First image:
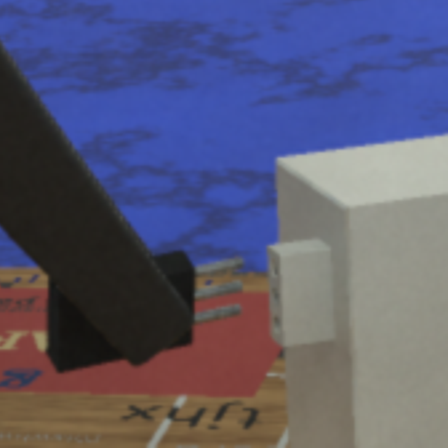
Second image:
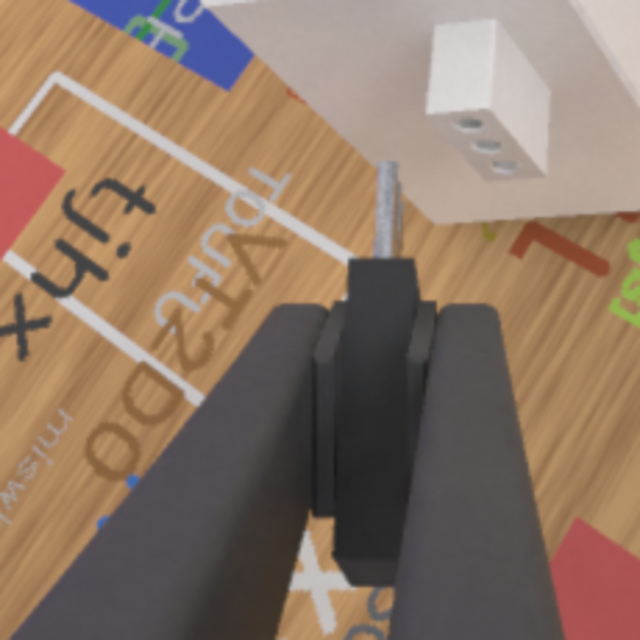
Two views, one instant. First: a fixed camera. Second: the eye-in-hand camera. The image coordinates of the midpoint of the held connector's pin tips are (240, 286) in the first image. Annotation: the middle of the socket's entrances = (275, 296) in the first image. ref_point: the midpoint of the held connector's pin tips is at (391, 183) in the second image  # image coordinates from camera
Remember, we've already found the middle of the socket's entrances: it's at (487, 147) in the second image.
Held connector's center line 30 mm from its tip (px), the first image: (80, 319)
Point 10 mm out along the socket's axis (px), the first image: (220, 304)
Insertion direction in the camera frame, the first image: [0.95, -0.10, 0.30]
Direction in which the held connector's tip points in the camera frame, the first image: [0.93, -0.15, 0.34]
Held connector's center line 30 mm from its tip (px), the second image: (378, 510)
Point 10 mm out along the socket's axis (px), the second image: (480, 246)
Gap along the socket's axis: 2.8 mm
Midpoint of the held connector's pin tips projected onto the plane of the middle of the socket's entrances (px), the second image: (394, 156)
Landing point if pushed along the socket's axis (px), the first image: (256, 283)
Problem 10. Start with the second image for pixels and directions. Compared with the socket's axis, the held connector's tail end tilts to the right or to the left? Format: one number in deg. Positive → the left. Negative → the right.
-4
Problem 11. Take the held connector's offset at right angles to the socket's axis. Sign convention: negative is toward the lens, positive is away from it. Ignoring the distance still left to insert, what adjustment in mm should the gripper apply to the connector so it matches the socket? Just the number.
-4.6
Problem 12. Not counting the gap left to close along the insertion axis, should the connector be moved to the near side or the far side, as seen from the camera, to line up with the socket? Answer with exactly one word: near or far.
near
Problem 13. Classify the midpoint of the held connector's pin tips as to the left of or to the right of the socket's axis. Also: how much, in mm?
Left, 9.0 mm
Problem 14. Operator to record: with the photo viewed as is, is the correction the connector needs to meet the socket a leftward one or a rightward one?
Rightward
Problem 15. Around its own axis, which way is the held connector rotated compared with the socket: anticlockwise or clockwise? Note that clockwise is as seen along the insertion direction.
Clockwise
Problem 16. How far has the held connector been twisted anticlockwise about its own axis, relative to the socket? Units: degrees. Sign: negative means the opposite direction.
-20
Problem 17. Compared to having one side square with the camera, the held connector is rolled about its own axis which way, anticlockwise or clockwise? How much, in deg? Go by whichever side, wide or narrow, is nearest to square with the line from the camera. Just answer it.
Anticlockwise, 4°
